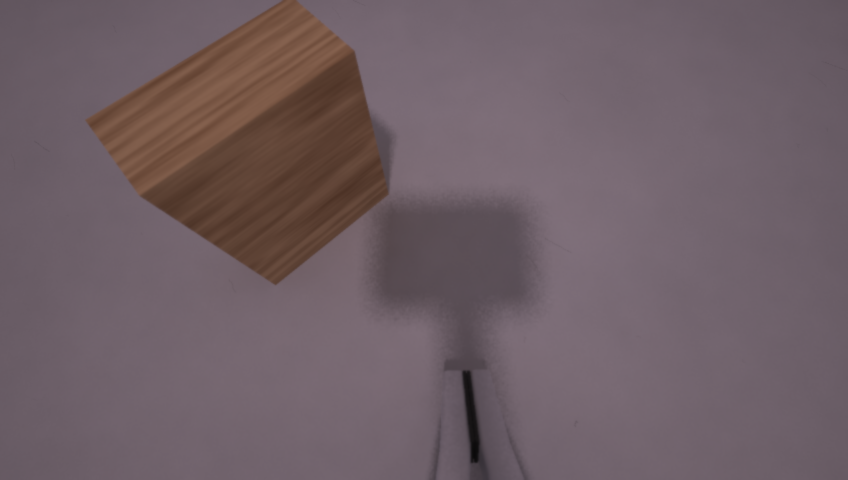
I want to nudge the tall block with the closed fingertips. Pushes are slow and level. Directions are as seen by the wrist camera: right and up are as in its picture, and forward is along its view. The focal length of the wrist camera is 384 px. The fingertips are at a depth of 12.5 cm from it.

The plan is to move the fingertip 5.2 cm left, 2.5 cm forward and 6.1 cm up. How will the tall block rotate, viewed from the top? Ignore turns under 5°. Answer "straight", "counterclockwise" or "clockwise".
counterclockwise

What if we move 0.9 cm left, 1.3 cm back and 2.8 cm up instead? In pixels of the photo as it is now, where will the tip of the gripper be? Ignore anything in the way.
(438, 299)
